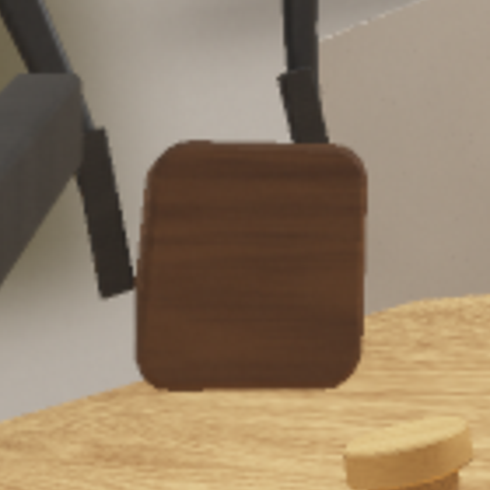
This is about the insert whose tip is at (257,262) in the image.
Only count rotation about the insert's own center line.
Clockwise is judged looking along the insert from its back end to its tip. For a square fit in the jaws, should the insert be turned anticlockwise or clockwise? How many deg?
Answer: 18 degrees clockwise
